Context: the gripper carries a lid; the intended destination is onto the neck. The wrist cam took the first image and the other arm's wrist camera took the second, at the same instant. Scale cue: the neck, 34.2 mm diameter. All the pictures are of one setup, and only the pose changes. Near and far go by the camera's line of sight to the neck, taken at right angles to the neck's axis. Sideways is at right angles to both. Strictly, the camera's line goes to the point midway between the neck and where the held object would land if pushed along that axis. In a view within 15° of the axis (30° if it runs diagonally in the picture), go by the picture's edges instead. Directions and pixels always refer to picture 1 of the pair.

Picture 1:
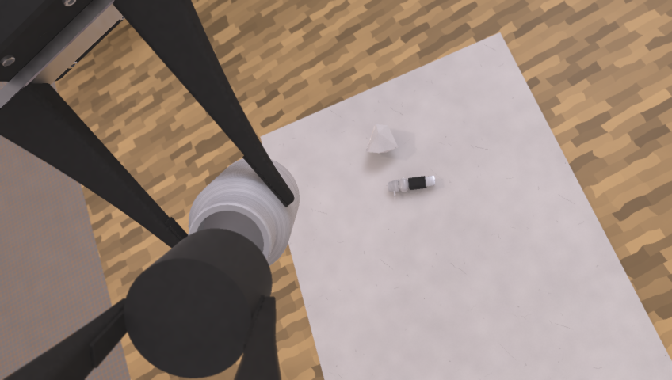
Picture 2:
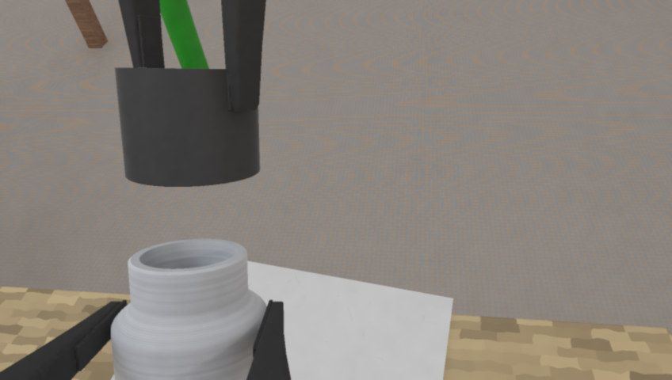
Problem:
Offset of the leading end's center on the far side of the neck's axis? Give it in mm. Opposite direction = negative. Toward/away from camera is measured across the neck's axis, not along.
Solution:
3.0
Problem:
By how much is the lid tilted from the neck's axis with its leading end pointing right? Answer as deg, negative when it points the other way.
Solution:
4
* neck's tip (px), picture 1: (229, 243)
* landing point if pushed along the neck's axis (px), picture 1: (233, 253)
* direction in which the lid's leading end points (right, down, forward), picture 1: [0.06, -0.20, 0.98]

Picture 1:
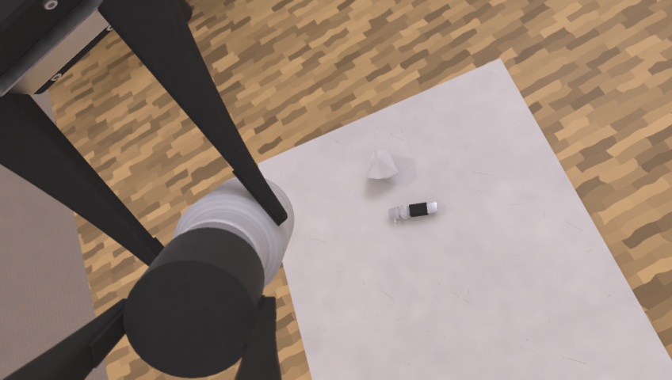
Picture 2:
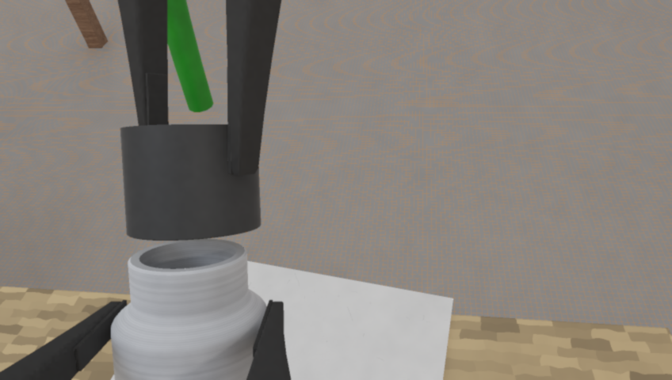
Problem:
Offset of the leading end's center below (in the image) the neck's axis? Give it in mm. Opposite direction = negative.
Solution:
2.8
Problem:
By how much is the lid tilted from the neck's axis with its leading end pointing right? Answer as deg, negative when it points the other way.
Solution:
-4
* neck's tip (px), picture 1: (215, 264)
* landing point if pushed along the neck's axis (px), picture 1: (215, 271)
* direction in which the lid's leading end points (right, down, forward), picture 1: [-0.08, -0.23, 0.97]
